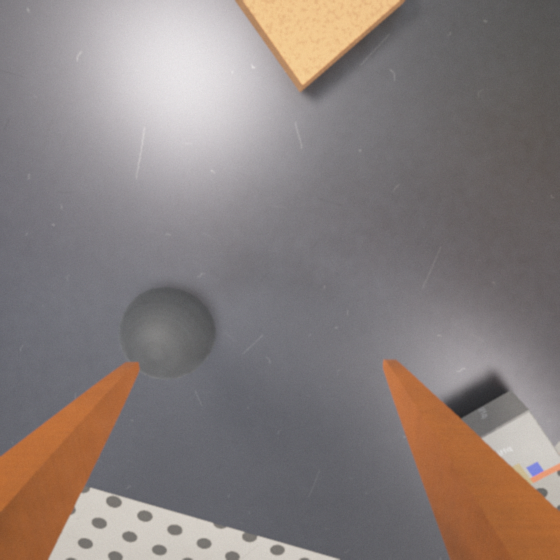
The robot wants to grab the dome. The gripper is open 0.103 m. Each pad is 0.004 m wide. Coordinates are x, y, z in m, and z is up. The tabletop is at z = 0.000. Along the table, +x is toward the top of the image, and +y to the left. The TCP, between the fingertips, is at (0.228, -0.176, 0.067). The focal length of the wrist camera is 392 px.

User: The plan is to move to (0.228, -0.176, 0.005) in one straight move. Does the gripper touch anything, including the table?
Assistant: Yes

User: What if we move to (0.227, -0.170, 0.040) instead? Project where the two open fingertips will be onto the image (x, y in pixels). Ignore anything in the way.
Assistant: (147, 337) and (358, 335)

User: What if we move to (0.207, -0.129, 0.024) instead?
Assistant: (84, 356) and (273, 354)
